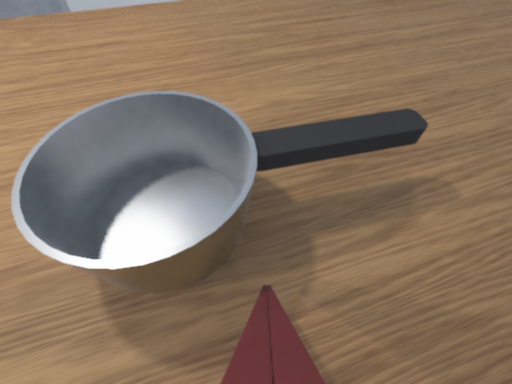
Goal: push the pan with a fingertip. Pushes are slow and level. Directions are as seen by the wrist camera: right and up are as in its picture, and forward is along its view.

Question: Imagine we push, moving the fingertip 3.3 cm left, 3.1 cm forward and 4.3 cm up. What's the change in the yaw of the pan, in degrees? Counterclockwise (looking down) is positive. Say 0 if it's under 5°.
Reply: 10
